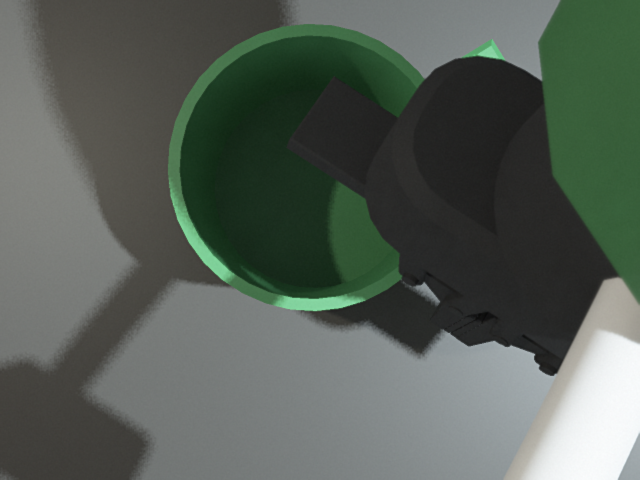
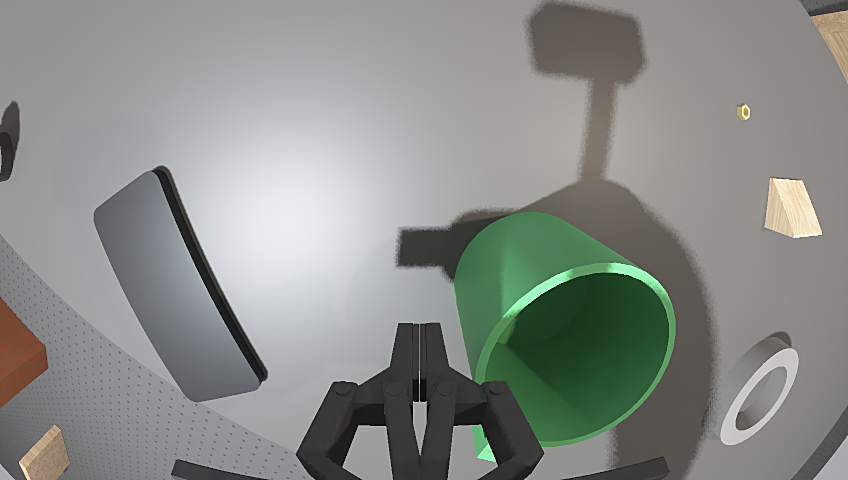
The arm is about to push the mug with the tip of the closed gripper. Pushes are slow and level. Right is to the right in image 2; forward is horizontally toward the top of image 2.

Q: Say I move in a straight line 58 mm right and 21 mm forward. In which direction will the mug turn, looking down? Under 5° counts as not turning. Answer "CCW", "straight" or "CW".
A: CW

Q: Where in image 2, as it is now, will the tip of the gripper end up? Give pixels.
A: (579, 279)

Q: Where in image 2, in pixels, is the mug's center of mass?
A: (539, 321)

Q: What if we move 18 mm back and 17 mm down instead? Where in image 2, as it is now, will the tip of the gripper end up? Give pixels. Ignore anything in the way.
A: (419, 353)

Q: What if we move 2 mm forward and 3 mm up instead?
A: (419, 335)
